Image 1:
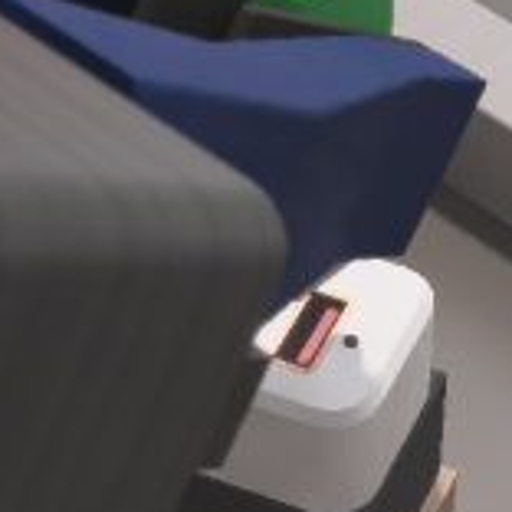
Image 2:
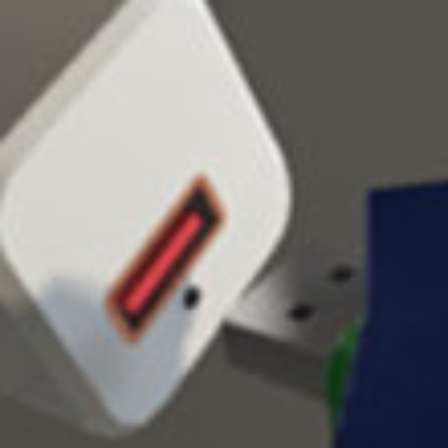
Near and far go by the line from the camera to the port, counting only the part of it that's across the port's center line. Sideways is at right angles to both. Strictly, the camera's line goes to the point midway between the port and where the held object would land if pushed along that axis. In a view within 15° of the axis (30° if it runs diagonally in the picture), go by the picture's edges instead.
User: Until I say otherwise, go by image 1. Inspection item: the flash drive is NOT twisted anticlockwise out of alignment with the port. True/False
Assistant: True
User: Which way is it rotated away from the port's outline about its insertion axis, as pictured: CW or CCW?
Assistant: CW
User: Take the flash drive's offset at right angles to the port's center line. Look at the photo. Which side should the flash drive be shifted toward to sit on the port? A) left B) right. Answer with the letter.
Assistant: A
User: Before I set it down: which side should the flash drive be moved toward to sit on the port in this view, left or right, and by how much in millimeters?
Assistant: Left, 0.9 millimeters
